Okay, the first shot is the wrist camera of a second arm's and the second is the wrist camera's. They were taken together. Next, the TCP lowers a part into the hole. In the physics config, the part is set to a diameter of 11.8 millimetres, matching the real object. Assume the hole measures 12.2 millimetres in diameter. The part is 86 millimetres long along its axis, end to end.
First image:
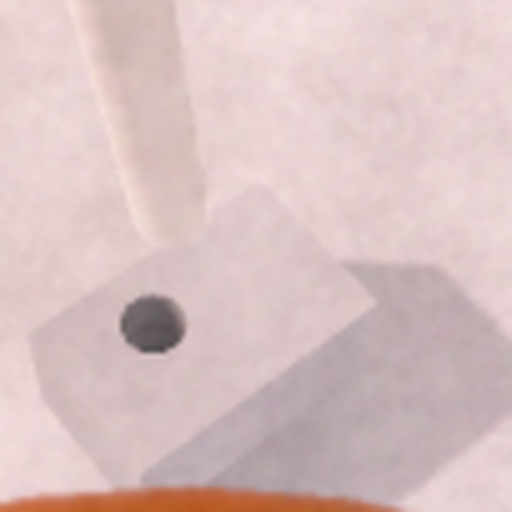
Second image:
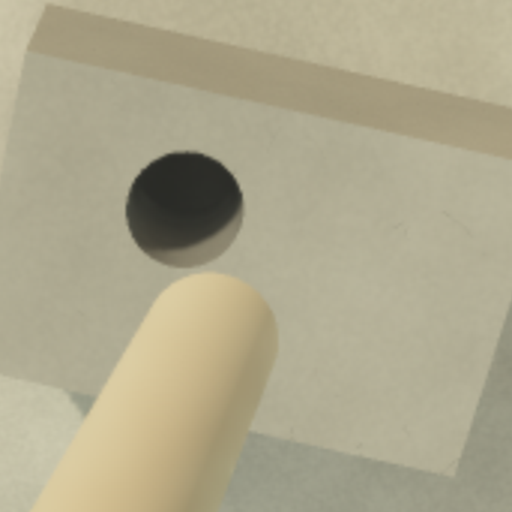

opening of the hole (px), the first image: (153, 323)
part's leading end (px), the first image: (171, 214)
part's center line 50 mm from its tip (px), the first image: (131, 43)
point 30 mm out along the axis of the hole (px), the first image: (150, 241)
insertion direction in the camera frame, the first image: [-0.02, 0.45, 0.89]
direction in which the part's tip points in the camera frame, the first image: [0.07, 0.34, 0.94]
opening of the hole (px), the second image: (184, 210)
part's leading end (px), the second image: (211, 339)
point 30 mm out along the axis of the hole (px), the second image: (181, 293)
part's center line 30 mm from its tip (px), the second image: (151, 464)
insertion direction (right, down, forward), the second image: [0.10, -0.42, 0.90]
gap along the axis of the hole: 36.9 mm
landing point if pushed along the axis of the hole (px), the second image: (210, 229)
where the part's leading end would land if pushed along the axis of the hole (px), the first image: (171, 319)
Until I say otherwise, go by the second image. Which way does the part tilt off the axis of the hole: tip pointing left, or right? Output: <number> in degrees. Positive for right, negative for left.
+9
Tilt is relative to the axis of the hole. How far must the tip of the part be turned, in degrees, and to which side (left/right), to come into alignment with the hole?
9 degrees, left
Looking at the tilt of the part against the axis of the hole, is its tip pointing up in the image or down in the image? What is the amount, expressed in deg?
up, 1°
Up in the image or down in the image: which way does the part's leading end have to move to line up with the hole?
up
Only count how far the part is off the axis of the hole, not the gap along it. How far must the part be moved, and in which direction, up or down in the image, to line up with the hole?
2.0 mm up
